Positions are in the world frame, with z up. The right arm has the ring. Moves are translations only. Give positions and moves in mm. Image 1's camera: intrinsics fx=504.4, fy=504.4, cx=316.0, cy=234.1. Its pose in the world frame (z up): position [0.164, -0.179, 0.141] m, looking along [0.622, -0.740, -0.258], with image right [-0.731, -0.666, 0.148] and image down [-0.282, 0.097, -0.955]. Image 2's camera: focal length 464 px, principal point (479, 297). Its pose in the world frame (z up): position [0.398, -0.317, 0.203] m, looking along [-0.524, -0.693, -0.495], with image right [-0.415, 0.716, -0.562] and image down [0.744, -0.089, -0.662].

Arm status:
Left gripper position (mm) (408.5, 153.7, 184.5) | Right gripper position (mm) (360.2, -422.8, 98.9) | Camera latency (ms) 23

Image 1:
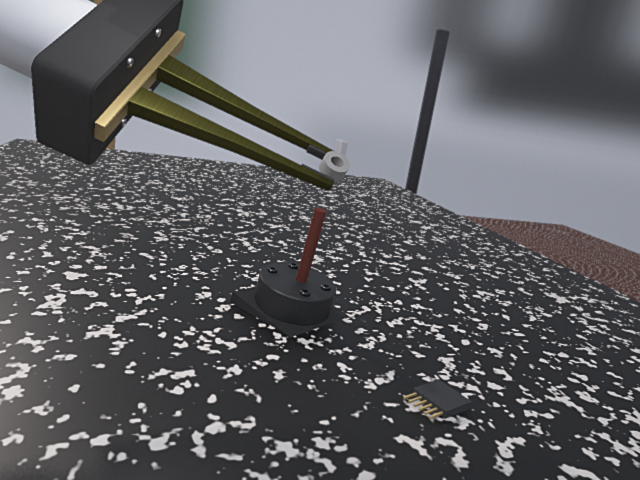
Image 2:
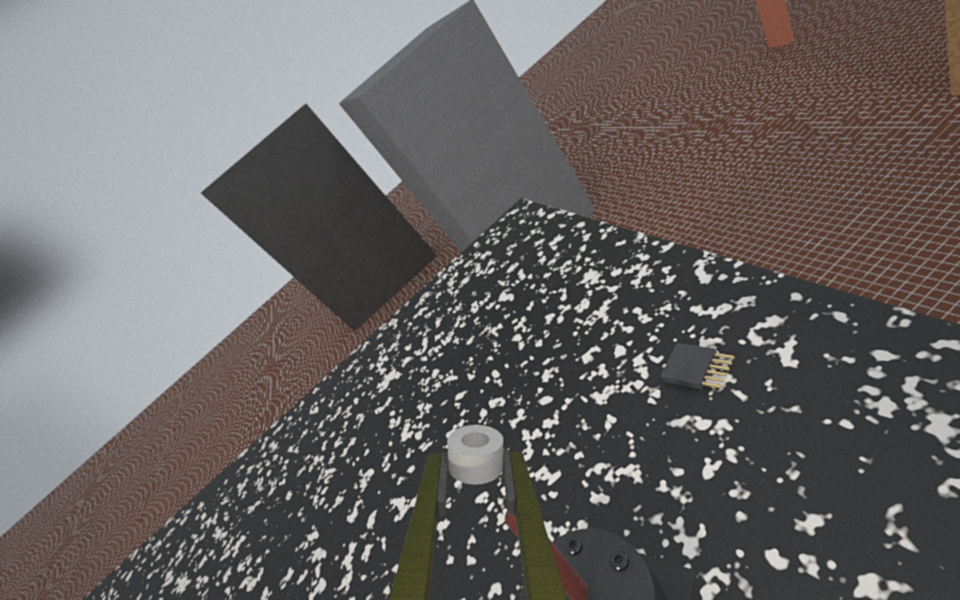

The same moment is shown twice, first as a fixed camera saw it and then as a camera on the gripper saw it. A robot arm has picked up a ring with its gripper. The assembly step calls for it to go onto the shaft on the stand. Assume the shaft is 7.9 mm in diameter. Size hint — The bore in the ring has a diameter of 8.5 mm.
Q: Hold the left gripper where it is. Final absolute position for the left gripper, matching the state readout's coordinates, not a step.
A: (408.5, 153.7, 184.5)
